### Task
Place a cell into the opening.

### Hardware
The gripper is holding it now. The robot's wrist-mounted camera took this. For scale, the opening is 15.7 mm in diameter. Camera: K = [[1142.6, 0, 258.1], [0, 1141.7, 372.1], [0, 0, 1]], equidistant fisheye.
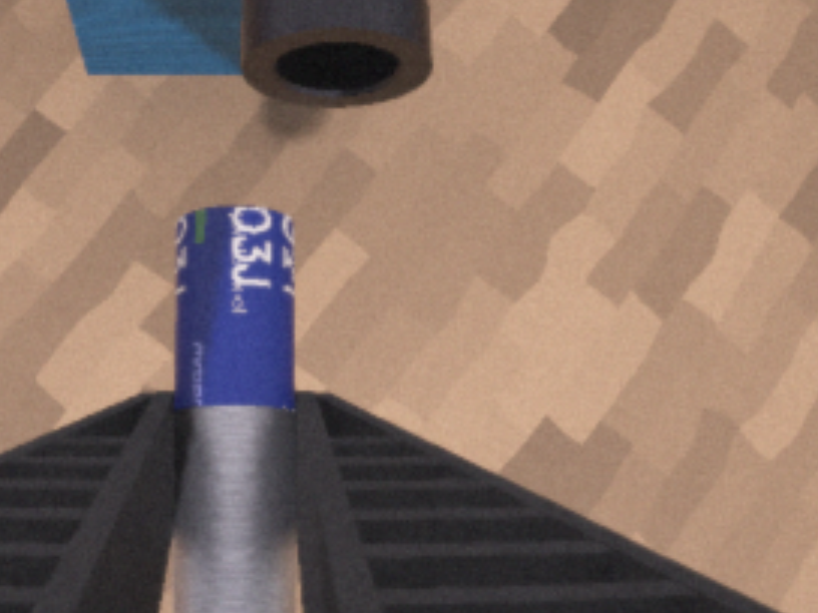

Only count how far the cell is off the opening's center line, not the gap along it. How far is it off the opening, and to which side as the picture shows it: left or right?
13 mm to the left
